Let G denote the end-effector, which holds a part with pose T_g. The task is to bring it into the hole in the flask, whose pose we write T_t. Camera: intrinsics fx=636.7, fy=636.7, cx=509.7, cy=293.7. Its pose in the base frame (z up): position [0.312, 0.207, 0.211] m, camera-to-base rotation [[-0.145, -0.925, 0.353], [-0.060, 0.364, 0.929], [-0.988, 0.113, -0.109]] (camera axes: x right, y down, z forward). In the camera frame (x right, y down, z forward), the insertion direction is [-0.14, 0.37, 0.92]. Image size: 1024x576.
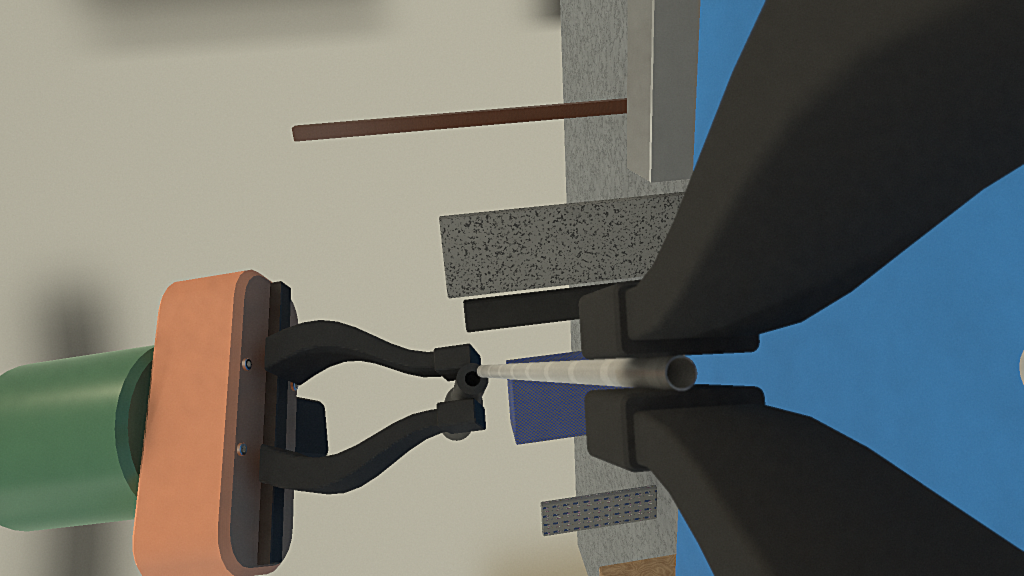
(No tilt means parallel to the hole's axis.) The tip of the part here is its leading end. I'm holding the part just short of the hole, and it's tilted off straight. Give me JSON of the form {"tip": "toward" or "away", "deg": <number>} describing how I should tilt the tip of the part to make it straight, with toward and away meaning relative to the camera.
{"tip": "toward", "deg": 13}

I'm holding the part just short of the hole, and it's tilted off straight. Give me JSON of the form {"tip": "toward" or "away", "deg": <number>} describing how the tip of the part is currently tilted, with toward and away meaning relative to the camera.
{"tip": "away", "deg": 13}

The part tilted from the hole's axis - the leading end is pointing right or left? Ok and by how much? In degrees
9 degrees left

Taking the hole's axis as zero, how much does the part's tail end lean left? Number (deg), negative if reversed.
-9

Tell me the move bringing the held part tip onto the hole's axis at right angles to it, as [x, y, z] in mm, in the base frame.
[0.5, -0.2, 2.7]

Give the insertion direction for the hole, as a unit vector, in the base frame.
[0.00, 1.00, 0.08]

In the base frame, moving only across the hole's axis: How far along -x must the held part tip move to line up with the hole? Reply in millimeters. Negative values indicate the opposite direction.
-0.5

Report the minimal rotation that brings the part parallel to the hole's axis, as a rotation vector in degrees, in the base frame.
[-2, -1, 15]
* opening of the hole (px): (472, 378)
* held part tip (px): (482, 371)
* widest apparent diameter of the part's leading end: 12 px
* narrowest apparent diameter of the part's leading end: 12 px
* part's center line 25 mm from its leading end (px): (495, 371)
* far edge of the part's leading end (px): (485, 365)
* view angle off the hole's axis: 15 degrees
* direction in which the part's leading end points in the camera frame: [-0.21, 0.12, 0.97]
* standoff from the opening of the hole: 12.1 mm
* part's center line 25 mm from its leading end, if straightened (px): (490, 351)
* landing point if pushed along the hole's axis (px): (479, 379)
